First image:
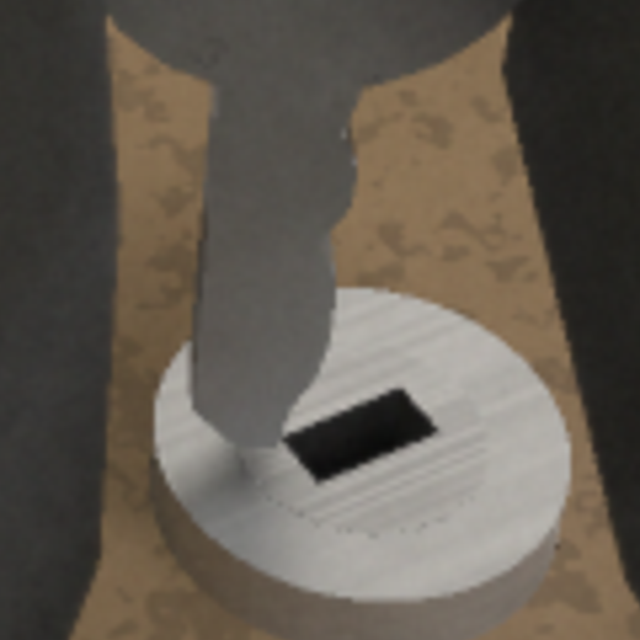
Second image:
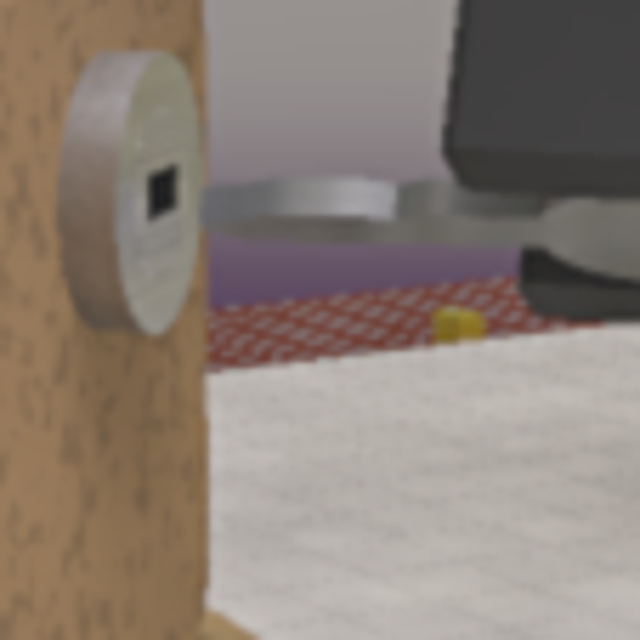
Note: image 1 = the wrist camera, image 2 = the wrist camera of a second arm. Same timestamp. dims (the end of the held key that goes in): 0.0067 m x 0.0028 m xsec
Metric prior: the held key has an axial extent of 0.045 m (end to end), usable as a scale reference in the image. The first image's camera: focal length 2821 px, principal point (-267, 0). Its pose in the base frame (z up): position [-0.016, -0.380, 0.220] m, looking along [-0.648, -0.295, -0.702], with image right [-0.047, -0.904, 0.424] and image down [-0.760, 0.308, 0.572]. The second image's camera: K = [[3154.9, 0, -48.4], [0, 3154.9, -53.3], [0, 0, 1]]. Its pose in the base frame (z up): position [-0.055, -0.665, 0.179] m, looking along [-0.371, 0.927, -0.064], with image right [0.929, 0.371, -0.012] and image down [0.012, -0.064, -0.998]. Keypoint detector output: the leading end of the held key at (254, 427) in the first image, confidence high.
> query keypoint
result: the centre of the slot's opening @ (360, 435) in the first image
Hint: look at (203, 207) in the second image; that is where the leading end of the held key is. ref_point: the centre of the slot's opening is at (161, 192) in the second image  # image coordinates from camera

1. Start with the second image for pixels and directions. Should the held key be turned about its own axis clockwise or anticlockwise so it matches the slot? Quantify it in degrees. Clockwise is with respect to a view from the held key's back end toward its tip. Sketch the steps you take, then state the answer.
Across its tip, its midline runs from (201, 225) to (205, 190)
Matched to the slot, that would run from (203, 226) to (202, 189)
So it's rolled about 28° clockwise
=> anticlockwise, 28 deg

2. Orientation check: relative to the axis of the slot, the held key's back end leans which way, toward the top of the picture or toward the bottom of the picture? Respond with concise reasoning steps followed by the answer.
Tip at (203, 207)
30 mm back along its center line: (605, 213)
If it were straight, that would be at (604, 225)
The difference has a component of 12.1 px toward the top of the picture
At about 13.98 px/mm, that's 12.1 / 13.98 = 0.9 mm
Its back end leans asin(0.9 / 30) = 2° that way, so its tip points toward the bottom of the picture
=> up

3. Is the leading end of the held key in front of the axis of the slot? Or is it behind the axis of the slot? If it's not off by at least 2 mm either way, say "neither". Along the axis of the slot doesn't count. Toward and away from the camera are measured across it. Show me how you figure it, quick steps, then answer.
The second image: tip at (203, 207), slot at (161, 192)
The first image: tip at (254, 427), slot at (360, 435)
Let g be the gap along the axis, d the offset away from the second image's camera, and s the offset downward in the second image
s ≈ 1.0 mm
In the second image it looks 3.2 mm out along the axis: 0.95 g + 0.31 d = 3.2
In the first image it looks -5.2 mm across the axis (right is positive): -0.85 d - 0.53 s = -5.2
Solving: g = 1.6 mm, d = 5.5 mm
=> behind
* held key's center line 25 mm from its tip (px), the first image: (294, 67)
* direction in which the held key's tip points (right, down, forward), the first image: [0.05, 0.74, 0.67]
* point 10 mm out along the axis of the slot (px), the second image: (292, 198)
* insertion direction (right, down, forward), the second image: [-0.93, -0.01, 0.37]
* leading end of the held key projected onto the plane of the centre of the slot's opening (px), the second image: (183, 207)
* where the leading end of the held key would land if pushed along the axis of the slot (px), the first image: (251, 447)
